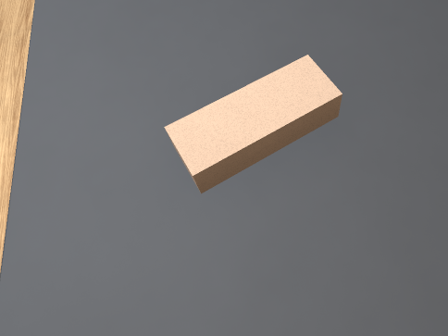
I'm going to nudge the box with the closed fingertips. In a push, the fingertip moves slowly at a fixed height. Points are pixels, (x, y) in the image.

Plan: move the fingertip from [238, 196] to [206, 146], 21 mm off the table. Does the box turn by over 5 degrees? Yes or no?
Yes
